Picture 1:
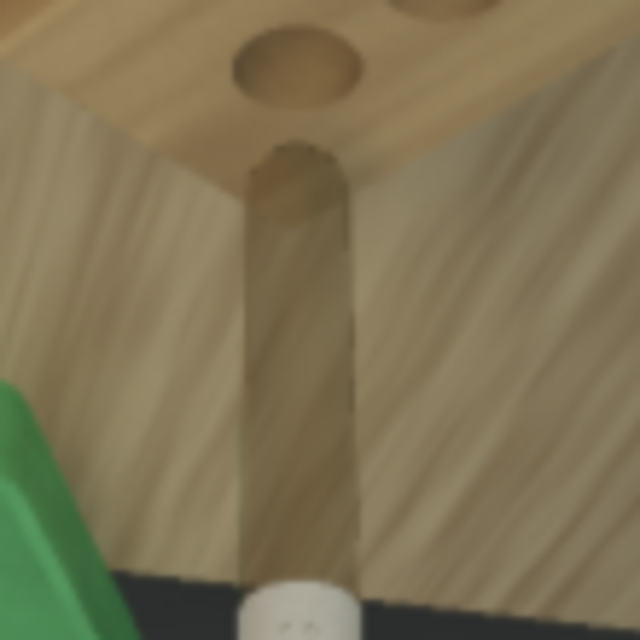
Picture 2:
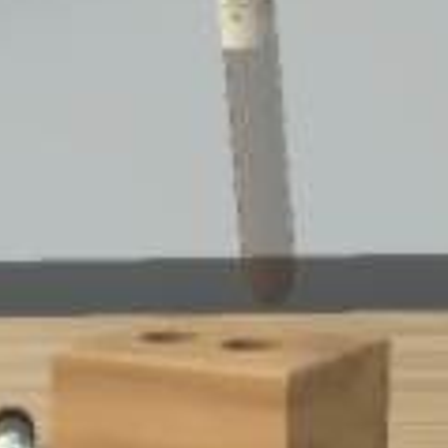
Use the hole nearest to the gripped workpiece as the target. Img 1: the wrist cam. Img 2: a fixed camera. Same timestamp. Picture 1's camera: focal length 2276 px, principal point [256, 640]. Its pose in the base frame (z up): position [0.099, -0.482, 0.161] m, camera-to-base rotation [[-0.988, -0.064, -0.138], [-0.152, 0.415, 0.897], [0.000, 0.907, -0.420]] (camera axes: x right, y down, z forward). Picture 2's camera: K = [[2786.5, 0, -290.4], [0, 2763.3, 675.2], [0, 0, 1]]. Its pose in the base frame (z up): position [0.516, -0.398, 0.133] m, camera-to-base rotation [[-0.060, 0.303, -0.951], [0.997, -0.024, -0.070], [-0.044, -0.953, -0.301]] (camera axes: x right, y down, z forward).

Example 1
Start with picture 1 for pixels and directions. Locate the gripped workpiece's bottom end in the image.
[297, 157]

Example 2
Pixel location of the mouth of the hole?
[297, 69]

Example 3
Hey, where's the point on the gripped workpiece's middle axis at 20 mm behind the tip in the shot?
[298, 363]

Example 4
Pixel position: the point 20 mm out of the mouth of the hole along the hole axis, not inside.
[299, 287]

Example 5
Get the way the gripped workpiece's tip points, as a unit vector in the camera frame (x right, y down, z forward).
[0.00, -0.86, 0.51]

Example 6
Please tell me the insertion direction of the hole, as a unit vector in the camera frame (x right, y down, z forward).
[0.00, -0.91, 0.42]

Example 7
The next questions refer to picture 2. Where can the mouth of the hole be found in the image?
[252, 345]

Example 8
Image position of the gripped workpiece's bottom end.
[272, 306]

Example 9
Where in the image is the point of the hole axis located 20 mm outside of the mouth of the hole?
[254, 219]

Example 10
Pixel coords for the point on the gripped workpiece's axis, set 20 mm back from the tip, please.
[262, 181]

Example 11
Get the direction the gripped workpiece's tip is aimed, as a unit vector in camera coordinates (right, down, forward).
[0.14, 0.94, 0.31]

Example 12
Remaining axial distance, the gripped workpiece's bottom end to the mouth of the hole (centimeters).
0.60 cm

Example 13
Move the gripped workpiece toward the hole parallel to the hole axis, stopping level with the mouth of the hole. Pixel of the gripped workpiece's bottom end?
[271, 344]

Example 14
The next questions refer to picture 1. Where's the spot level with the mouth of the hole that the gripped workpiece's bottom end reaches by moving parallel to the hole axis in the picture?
[296, 95]

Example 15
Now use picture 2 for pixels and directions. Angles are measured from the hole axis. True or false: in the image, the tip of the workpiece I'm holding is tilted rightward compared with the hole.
True

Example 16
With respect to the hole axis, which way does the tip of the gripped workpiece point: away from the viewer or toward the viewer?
Away

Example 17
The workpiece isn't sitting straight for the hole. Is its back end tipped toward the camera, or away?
Toward

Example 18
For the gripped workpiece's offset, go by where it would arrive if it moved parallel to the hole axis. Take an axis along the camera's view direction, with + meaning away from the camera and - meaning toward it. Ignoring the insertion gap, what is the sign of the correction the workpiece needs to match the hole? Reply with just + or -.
-

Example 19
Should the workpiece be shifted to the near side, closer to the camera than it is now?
Yes
